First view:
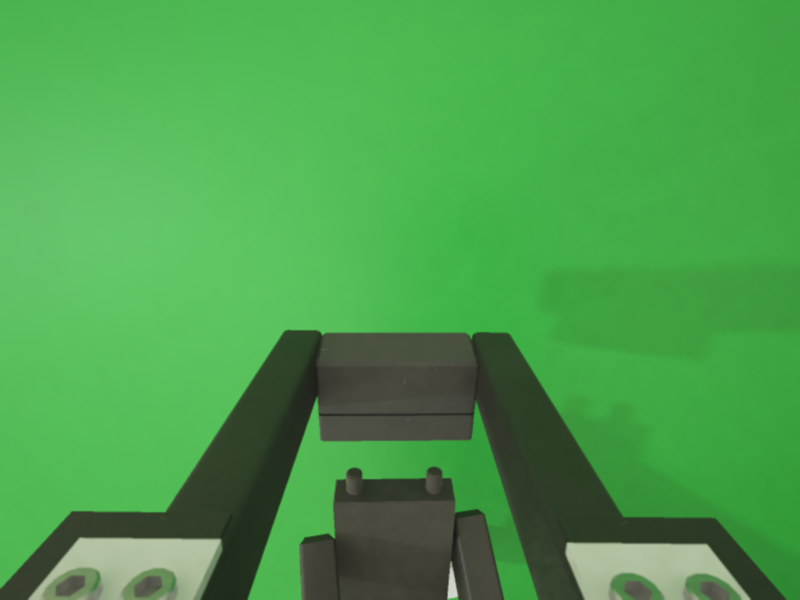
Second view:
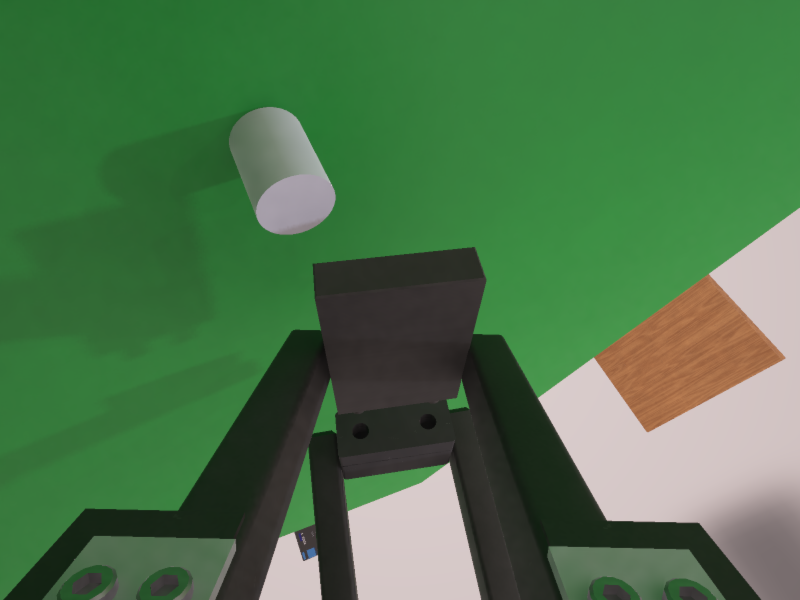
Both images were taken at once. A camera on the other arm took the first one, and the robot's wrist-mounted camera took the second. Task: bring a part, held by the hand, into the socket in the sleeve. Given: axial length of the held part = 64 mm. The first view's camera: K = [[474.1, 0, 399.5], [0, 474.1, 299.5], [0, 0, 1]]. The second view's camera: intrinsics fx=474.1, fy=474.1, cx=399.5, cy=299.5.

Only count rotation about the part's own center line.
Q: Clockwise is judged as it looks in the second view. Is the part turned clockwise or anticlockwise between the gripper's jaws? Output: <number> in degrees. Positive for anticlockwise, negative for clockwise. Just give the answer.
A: 10

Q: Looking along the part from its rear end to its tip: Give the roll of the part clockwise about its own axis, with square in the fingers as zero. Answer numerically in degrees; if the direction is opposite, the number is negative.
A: -10

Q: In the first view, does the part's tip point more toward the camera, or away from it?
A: Toward
